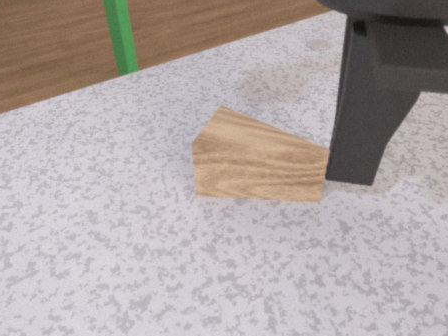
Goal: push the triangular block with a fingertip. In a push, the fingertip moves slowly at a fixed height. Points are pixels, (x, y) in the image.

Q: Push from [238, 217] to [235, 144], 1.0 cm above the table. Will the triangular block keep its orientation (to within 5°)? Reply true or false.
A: false
